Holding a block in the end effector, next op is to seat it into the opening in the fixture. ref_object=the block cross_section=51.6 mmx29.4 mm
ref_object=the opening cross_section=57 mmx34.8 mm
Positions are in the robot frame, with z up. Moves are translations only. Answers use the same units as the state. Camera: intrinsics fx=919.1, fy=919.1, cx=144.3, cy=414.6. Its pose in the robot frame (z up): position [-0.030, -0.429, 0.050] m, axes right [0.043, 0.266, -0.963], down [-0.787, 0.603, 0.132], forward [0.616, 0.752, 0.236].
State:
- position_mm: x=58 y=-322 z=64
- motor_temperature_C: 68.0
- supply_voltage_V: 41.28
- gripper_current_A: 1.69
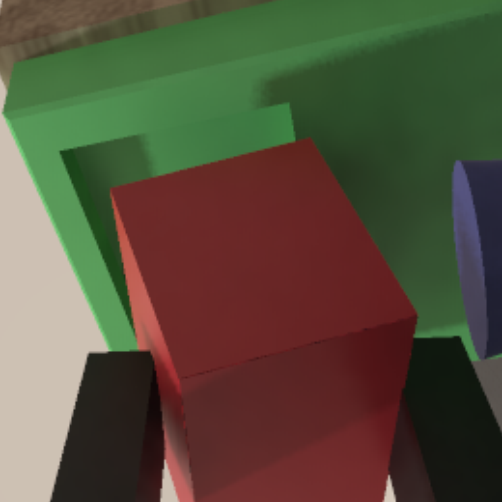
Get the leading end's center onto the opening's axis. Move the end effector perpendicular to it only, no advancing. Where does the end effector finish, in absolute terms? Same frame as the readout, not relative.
x=58 y=-320 z=66
